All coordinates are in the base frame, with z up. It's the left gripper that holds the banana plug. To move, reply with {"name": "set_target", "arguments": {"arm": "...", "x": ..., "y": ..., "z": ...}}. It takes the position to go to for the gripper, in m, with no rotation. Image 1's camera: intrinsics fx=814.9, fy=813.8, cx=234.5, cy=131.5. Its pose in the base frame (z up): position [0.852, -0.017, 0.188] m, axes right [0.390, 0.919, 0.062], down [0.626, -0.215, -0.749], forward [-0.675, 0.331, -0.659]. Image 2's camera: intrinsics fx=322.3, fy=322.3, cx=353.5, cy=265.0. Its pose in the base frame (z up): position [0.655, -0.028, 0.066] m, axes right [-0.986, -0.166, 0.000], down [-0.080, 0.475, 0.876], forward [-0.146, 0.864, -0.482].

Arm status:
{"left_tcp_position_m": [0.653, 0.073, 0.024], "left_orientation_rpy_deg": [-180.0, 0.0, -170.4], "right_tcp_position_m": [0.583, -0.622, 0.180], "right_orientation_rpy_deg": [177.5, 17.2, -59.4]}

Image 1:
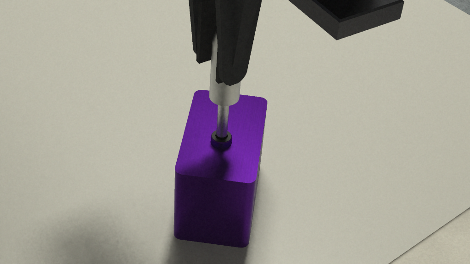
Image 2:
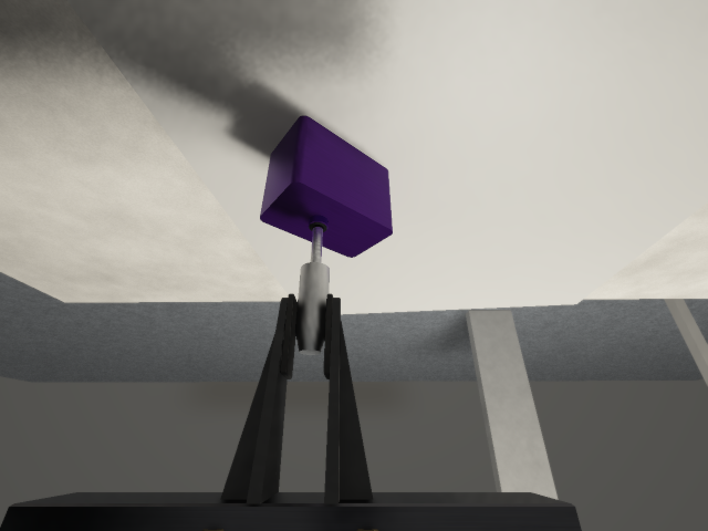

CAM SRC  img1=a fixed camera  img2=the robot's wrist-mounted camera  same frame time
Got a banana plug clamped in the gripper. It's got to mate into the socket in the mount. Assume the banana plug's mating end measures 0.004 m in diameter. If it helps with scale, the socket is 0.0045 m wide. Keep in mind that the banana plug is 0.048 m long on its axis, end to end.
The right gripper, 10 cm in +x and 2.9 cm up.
{"name": "set_target", "arguments": {"arm": "right", "x": 0.683, "y": -0.622, "z": 0.209}}

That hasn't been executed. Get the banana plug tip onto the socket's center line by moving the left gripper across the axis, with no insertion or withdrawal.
{"name": "set_target", "arguments": {"arm": "left", "x": 0.653, "y": 0.073, "z": 0.024}}
